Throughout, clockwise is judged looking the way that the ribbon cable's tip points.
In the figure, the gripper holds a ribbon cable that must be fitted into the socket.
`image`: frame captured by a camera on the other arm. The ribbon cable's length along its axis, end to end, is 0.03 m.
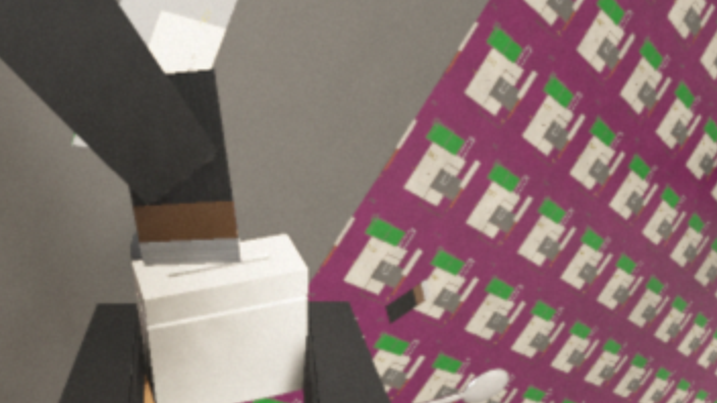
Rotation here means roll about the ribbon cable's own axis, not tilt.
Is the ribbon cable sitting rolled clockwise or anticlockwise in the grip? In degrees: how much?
clockwise, 25°
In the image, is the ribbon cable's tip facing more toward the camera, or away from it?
away
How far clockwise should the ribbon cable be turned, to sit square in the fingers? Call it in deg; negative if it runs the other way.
-25
